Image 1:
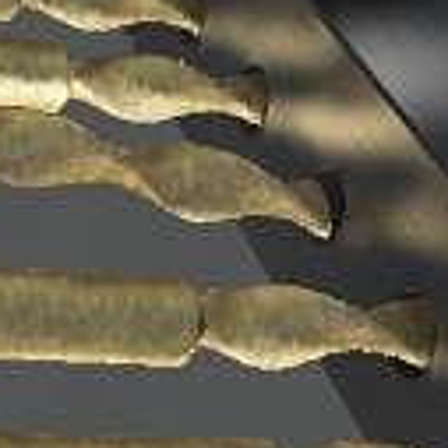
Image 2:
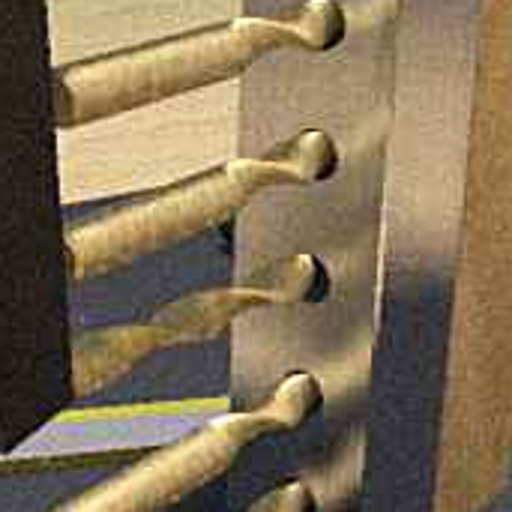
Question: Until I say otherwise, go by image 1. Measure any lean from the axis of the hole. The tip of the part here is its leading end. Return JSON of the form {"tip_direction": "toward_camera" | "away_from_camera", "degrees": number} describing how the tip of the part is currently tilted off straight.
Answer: {"tip_direction": "away_from_camera", "degrees": 3}
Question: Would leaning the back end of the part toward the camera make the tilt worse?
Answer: Yes
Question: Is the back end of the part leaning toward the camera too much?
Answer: Yes
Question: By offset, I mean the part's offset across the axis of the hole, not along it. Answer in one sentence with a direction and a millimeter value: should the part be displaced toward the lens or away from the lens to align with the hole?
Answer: It should be displaced 1.0 mm away from the lens.
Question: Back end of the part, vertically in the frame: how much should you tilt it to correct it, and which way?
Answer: 6°, down
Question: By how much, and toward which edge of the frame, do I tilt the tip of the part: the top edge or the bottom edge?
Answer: 6° toward the top edge
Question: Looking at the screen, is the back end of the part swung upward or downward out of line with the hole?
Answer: upward
